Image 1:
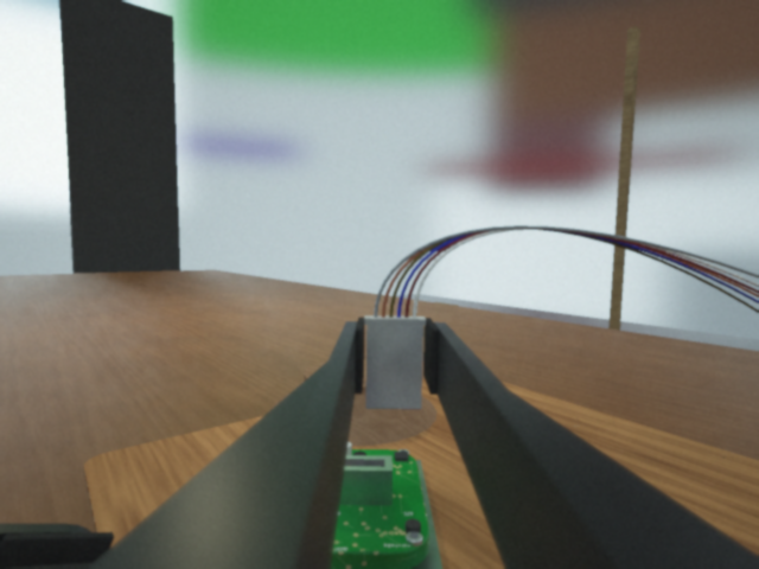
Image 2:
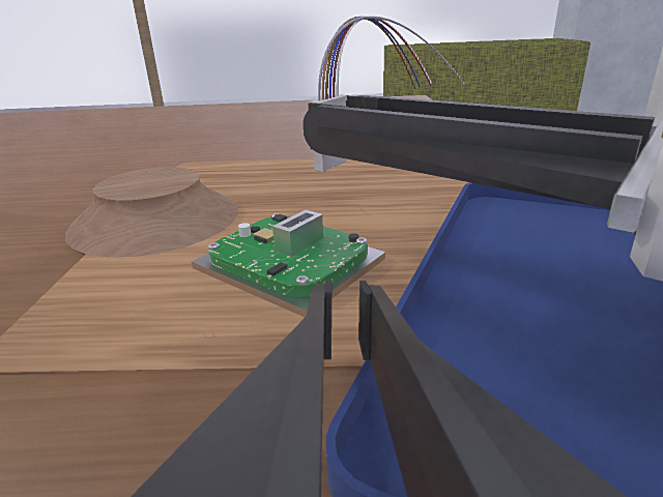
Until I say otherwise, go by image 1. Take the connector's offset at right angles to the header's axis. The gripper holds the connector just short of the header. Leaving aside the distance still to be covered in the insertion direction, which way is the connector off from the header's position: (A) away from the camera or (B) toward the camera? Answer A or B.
B
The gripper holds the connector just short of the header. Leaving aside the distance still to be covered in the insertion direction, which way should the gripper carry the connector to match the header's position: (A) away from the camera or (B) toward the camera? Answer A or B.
A
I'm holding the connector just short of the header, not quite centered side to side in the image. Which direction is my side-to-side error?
Rightward.
